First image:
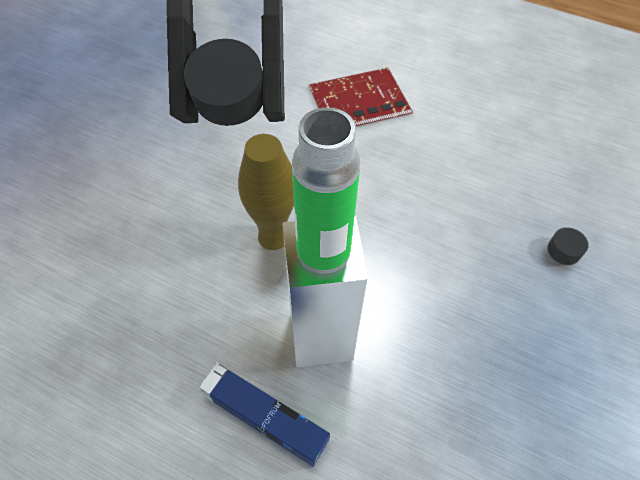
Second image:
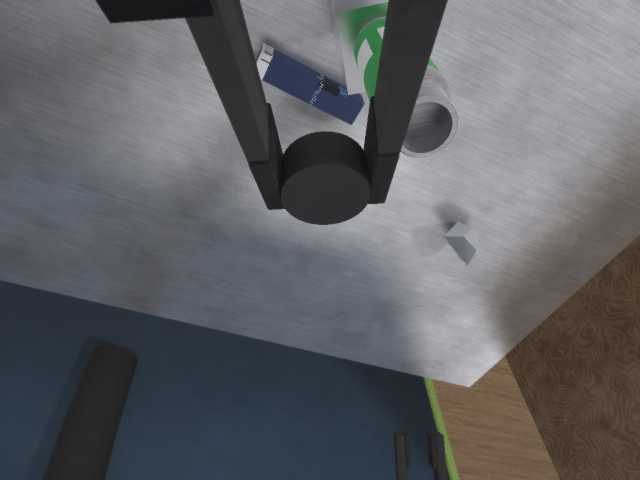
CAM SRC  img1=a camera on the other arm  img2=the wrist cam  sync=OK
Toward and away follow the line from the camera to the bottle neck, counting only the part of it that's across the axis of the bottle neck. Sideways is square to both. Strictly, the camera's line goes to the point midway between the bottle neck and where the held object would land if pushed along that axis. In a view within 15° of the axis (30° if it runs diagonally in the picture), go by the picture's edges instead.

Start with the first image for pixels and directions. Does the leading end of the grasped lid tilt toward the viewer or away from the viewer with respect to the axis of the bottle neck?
away
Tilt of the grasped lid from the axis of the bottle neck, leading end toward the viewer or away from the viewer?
away
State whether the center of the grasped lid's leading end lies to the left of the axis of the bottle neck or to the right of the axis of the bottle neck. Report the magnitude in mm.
left, 36.4 mm
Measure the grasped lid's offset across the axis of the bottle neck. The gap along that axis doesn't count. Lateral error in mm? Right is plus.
-36.4 mm
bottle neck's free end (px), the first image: (327, 127)
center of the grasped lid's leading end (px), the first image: (229, 93)
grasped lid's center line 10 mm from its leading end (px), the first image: (224, 78)
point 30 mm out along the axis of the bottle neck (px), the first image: (328, 67)
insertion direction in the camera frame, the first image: [-0.01, 0.53, 0.85]
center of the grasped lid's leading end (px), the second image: (323, 164)
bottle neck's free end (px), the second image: (425, 128)
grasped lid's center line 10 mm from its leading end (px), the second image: (325, 187)
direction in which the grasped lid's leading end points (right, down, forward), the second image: [-0.03, -0.81, 0.58]
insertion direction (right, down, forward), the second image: [-0.04, -0.64, 0.77]
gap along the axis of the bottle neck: 18.4 mm
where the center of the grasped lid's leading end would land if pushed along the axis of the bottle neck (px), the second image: (320, 138)
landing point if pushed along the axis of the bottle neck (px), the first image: (235, 128)
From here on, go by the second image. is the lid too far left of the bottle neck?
yes
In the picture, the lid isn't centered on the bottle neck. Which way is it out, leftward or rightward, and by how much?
Leftward, 35.1 mm
